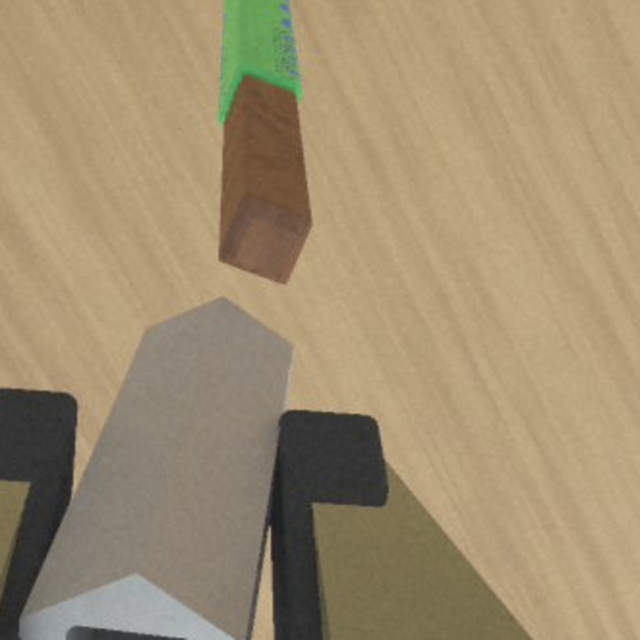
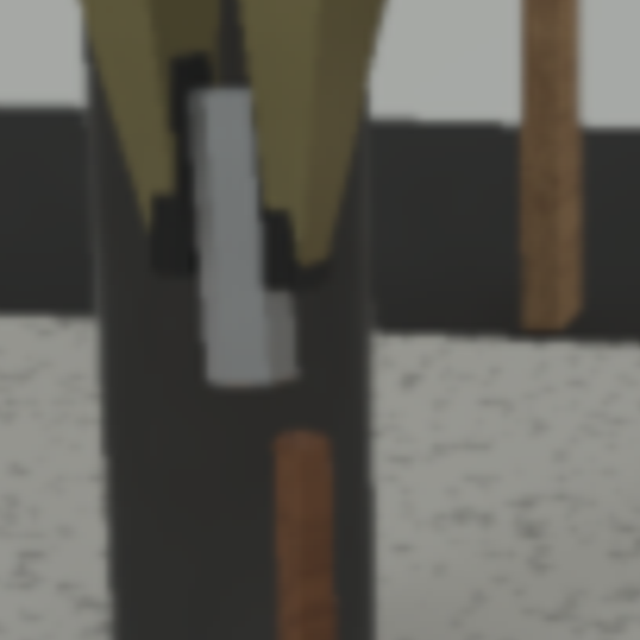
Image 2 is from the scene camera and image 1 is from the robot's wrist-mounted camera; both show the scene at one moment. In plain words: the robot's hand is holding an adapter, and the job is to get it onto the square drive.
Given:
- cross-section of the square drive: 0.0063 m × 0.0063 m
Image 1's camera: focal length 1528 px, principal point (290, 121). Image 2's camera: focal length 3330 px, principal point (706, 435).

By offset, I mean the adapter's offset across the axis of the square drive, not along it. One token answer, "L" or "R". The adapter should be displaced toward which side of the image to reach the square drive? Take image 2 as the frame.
R

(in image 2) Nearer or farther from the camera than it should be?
nearer

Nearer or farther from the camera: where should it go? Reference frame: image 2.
farther

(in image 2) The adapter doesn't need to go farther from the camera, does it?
Yes, it does.

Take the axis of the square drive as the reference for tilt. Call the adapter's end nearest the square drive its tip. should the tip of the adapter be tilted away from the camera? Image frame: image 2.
yes

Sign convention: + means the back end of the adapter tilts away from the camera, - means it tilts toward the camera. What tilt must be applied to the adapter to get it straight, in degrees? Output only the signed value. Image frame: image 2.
-6

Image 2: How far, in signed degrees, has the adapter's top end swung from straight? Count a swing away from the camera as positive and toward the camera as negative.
+6°

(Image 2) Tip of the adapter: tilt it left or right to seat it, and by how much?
Left by 2°
